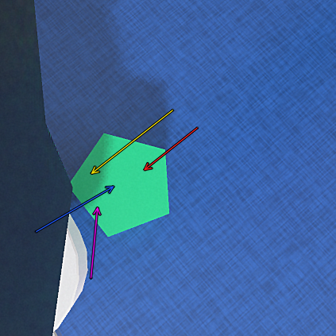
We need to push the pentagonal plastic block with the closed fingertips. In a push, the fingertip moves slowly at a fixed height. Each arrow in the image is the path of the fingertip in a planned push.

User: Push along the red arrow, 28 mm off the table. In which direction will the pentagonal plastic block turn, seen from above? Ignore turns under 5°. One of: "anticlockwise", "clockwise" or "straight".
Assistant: straight
